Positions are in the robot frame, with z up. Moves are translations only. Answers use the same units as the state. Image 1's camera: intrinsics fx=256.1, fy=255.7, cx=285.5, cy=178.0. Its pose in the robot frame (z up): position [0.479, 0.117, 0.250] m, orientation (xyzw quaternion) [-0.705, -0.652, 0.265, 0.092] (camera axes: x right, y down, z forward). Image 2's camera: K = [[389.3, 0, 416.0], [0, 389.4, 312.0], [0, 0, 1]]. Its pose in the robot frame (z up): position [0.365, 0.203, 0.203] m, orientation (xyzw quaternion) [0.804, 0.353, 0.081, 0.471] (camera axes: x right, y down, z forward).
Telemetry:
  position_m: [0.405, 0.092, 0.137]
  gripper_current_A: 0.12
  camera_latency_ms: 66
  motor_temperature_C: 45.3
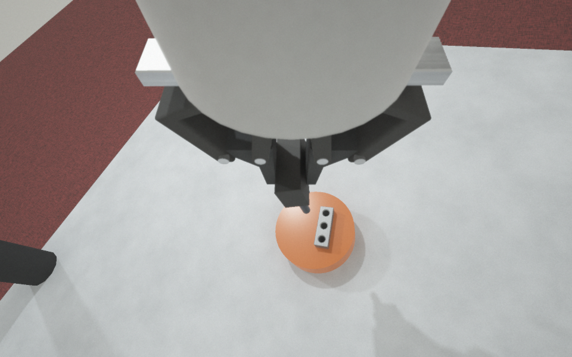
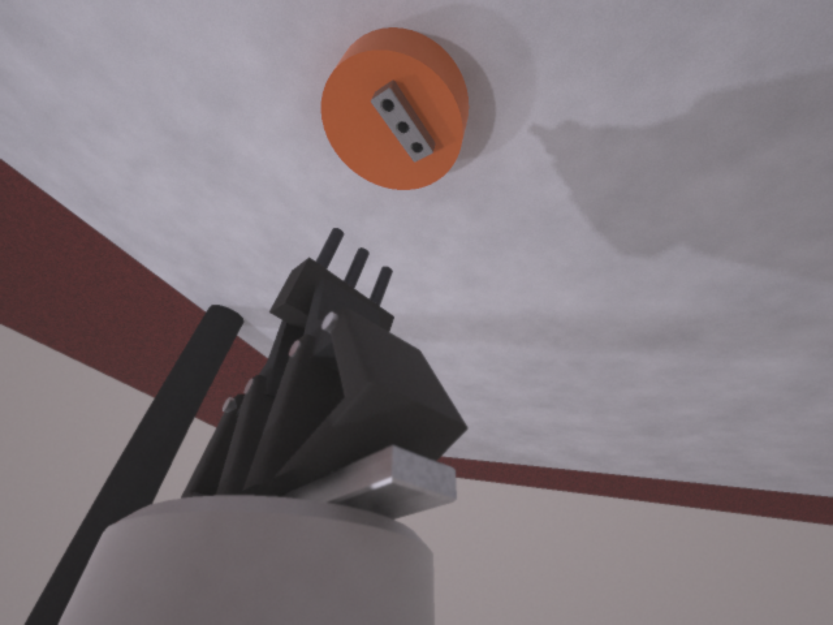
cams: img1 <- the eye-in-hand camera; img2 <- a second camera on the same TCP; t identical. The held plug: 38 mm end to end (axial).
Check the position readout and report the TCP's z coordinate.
0.137 m
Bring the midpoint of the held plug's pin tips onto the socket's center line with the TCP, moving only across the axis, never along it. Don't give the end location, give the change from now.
[-0.004, 0.001, 0.000]
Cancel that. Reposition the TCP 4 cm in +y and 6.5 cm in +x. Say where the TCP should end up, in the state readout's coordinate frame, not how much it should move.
[0.470, 0.132, 0.137]
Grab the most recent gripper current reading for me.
0.12 A
